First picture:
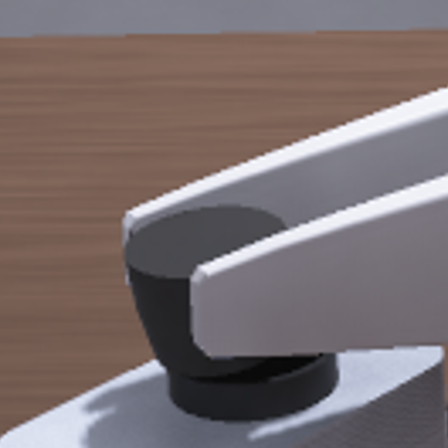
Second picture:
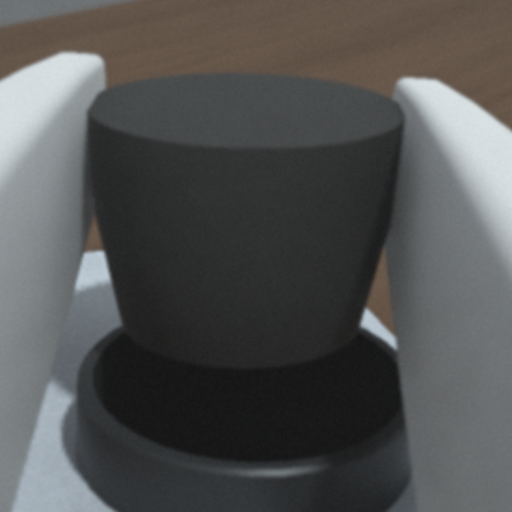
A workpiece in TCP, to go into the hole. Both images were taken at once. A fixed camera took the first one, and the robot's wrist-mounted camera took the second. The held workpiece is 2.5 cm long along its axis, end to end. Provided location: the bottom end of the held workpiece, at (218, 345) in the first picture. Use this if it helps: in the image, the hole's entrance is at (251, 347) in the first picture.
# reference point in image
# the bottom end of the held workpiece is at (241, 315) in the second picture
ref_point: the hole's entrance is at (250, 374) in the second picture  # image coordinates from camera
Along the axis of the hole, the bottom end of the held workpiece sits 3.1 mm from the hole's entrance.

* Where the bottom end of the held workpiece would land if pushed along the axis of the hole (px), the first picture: (219, 358)
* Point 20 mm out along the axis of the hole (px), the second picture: (260, 207)
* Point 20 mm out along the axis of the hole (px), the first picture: (244, 263)
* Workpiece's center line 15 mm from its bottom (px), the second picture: (244, 194)
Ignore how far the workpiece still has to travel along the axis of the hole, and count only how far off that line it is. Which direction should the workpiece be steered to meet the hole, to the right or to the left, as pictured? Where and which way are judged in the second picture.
It should be steered to the right.
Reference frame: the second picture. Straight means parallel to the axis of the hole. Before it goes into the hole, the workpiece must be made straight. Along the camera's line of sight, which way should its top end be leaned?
Toward the camera
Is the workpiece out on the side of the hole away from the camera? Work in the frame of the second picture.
Yes
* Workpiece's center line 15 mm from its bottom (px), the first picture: (210, 284)
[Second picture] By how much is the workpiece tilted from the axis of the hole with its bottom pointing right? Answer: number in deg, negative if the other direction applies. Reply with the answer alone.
+2
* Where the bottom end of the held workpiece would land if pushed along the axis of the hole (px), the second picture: (240, 339)
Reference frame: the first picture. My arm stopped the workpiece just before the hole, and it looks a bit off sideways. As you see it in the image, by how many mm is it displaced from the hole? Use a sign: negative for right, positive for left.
+7 mm
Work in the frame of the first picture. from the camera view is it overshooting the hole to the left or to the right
to the left
